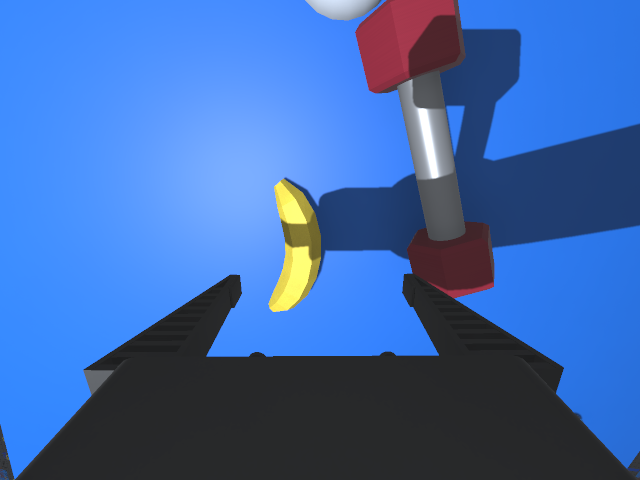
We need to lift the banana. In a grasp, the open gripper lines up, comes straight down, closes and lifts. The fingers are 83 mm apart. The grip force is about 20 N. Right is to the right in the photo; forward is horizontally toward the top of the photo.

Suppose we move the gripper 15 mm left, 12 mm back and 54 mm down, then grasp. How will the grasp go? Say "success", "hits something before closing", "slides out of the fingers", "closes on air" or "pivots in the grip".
closes on air

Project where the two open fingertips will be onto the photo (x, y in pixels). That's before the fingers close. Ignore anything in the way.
[241, 264] and [359, 263]

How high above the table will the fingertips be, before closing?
30 mm

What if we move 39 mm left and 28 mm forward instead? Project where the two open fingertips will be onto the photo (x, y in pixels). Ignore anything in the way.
[155, 232] and [327, 230]

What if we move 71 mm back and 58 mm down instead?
[268, 331] and [374, 331]
